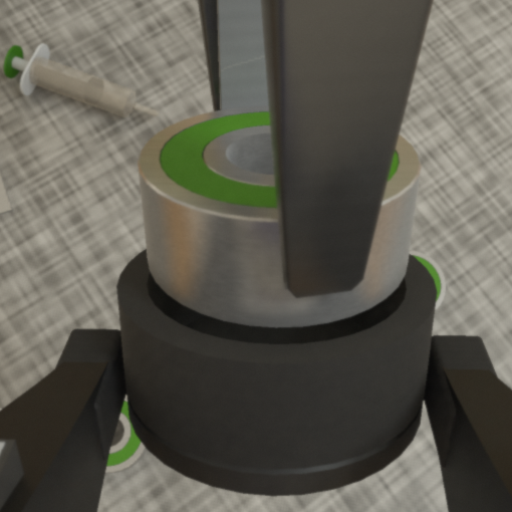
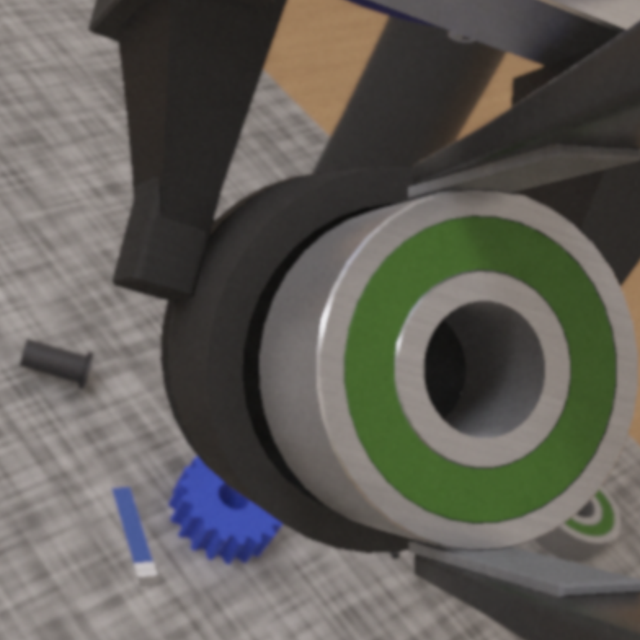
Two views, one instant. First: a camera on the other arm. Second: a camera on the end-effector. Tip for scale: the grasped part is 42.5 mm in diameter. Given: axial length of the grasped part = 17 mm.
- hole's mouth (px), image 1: [276, 276]
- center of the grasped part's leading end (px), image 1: [277, 248]
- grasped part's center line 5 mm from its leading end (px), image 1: [277, 221]
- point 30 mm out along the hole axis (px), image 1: [279, 96]
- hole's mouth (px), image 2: [393, 363]
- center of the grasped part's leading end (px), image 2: [411, 369]
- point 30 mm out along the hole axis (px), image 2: [518, 397]
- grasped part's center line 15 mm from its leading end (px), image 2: [475, 369]
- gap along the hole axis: 5.2 mm
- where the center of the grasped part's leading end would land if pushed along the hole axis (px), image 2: [392, 364]
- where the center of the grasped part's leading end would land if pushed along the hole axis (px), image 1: [276, 276]
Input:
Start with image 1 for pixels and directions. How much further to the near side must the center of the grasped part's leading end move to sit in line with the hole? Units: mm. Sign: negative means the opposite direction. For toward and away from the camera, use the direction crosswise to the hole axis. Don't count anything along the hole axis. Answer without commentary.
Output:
0.1
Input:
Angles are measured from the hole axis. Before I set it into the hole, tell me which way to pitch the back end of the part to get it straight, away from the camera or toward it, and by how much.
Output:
Away from the camera by 7.7°
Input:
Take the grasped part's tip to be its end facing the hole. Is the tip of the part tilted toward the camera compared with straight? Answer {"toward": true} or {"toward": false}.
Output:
{"toward": false}
